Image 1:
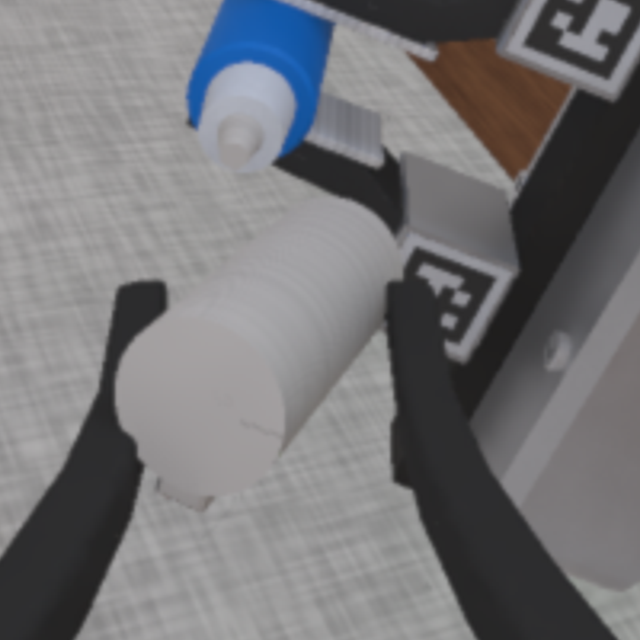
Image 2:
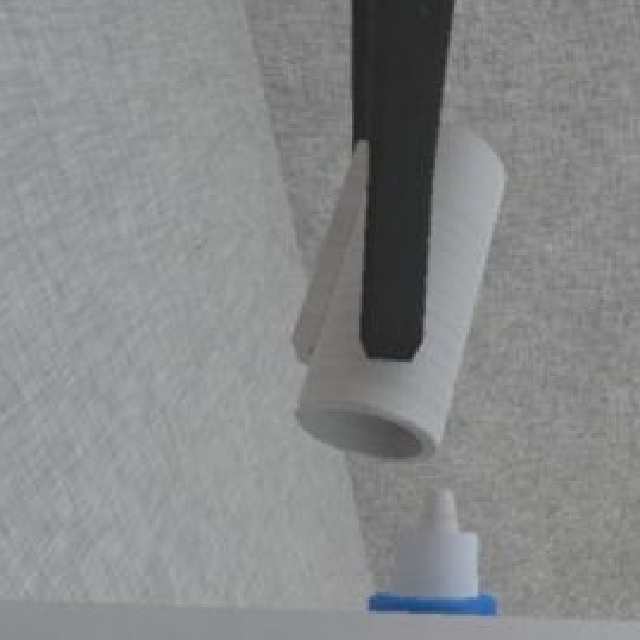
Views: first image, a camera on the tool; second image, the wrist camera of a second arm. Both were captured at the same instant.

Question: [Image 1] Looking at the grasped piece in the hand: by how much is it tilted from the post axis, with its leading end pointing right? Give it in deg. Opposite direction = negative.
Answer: 15.6

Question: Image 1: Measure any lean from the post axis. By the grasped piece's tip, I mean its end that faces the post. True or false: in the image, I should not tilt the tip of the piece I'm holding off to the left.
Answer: False

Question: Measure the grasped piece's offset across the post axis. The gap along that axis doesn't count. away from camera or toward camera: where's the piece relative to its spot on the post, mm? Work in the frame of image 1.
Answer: away from camera, 7.5 mm

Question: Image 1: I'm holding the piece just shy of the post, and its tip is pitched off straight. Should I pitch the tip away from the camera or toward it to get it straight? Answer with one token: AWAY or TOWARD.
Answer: TOWARD

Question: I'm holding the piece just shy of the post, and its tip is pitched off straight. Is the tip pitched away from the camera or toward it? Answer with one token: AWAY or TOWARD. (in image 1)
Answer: AWAY
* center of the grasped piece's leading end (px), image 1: (334, 265)
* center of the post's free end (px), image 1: (233, 156)
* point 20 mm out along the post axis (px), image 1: (203, 252)
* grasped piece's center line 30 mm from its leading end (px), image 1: (232, 371)
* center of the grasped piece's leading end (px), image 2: (366, 435)
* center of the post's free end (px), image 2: (438, 490)
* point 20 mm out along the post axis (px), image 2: (446, 335)
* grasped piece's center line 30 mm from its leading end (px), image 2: (429, 215)
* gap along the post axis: 5.1 mm
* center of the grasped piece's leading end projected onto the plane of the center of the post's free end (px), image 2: (364, 481)
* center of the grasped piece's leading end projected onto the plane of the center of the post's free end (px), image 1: (338, 241)

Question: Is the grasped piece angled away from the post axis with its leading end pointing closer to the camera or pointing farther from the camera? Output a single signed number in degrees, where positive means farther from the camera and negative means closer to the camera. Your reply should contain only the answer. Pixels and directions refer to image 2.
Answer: -15.0

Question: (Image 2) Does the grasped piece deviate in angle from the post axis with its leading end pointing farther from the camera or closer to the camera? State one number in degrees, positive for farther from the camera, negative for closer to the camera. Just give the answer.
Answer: -15.0
